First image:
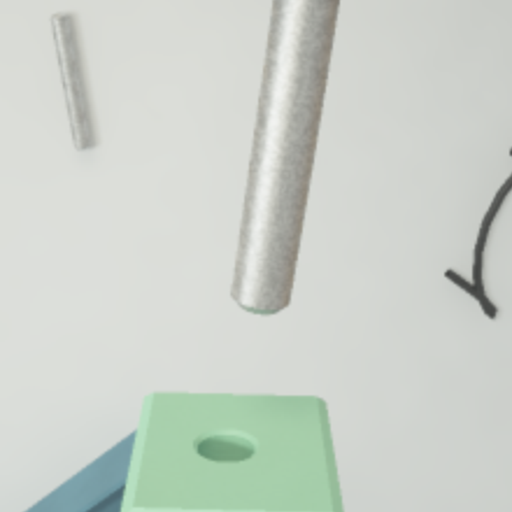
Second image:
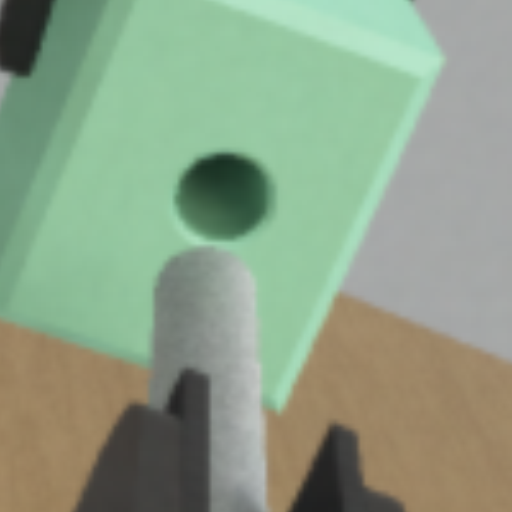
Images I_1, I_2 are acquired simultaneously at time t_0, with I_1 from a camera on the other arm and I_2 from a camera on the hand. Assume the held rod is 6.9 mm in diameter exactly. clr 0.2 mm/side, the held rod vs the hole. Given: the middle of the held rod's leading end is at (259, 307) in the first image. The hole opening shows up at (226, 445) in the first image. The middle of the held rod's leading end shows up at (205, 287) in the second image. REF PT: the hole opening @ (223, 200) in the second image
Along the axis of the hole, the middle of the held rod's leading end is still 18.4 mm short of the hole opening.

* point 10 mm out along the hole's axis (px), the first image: (228, 372)
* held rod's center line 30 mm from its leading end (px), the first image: (299, 48)
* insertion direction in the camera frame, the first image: [-0.01, 0.87, 0.50]
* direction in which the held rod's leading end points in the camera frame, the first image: [-0.12, 0.85, 0.50]
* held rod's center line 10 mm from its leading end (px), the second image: (205, 344)
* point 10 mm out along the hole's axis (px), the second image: (237, 252)
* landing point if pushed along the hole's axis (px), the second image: (180, 188)
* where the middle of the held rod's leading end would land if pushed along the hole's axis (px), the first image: (253, 445)
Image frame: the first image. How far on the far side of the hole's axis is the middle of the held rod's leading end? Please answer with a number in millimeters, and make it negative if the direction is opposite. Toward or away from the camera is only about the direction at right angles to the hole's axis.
0.2
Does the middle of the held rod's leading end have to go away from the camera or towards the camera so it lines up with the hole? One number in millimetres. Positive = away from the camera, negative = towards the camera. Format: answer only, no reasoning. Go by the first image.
-0.2
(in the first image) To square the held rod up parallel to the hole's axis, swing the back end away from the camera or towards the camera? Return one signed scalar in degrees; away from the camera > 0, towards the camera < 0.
0
